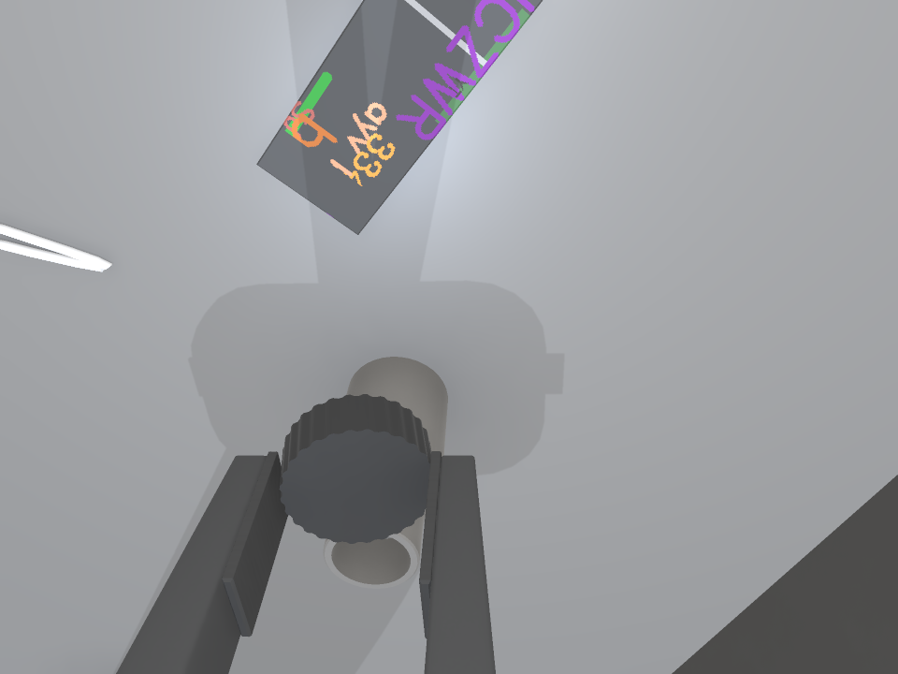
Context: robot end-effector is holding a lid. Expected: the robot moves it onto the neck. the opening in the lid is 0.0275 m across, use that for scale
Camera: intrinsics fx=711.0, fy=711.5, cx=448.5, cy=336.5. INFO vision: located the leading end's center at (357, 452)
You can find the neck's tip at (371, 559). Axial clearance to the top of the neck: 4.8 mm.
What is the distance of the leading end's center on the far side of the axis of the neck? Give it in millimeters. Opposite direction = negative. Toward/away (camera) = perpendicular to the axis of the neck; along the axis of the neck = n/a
-41.9
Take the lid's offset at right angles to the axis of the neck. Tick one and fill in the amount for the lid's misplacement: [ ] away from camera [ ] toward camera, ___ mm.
Toward camera, 41.9 mm
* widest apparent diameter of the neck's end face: 93 px
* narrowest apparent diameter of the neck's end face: 60 px
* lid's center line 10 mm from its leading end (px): (358, 483)
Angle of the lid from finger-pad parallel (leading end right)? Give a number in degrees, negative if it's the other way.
-10.6
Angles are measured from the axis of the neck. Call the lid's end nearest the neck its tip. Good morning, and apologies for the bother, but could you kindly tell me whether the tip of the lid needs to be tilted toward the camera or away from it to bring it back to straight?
Toward
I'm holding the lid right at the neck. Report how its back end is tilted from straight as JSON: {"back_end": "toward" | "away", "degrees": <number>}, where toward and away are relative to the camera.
{"back_end": "toward", "degrees": 3.2}
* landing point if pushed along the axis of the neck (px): (360, 438)
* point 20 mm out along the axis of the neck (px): (359, 626)
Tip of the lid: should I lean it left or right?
Right.
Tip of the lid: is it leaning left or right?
Left.
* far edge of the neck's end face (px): (365, 587)
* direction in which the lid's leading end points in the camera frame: [-0.14, -0.53, 0.83]
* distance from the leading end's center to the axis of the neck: 42.7 mm
